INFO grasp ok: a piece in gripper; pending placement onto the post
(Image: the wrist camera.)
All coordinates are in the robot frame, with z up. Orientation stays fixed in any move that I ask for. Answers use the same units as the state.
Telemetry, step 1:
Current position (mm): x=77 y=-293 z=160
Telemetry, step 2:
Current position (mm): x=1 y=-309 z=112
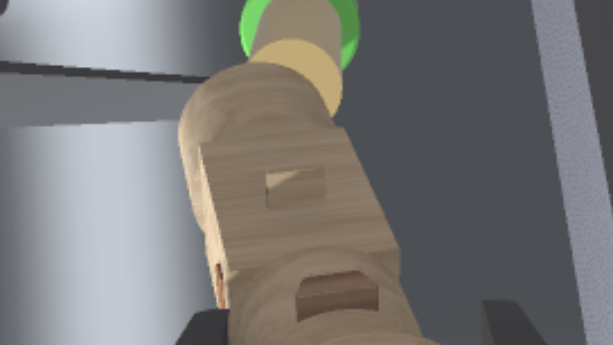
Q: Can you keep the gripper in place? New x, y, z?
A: x=1 y=-309 z=112
